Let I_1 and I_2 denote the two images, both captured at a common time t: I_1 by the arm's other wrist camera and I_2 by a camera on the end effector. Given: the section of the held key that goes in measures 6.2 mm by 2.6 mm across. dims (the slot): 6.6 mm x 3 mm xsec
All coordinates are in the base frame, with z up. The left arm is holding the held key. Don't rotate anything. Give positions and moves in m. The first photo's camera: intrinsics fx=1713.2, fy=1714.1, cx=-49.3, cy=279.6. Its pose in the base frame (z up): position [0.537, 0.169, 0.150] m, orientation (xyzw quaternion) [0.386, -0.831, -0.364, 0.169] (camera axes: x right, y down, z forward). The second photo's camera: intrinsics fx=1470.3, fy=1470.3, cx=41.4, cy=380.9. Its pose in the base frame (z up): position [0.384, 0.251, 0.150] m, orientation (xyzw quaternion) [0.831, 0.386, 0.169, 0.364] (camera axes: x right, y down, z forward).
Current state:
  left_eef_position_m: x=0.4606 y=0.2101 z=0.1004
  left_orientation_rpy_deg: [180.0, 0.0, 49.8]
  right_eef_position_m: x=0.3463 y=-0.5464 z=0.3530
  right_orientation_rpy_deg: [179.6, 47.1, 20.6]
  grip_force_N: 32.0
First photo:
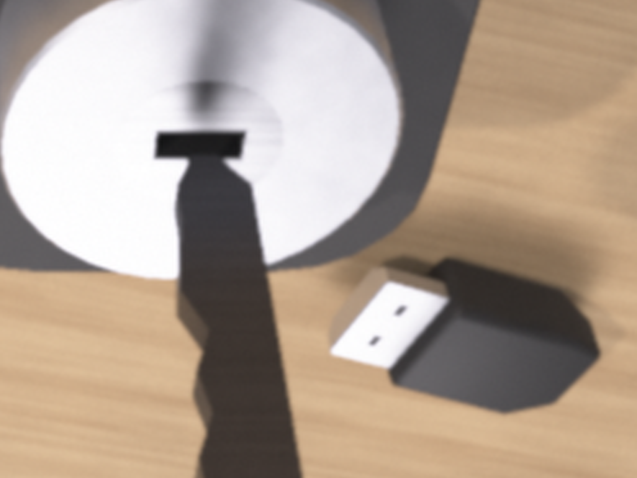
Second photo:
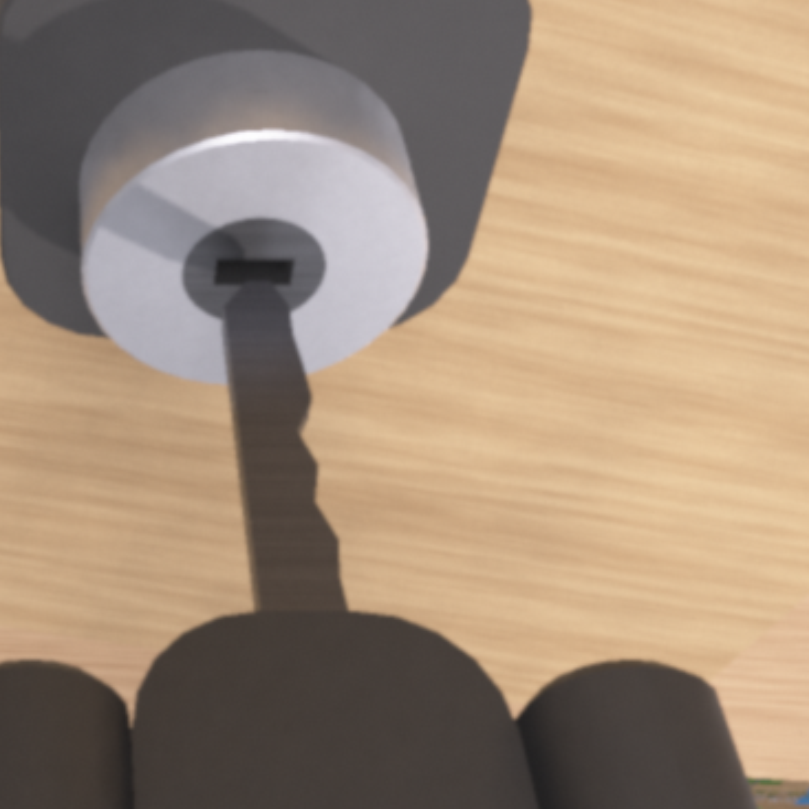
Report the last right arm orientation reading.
[179.6, 47.1, 20.6]

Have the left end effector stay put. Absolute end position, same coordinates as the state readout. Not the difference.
x=0.4606 y=0.2101 z=0.1004
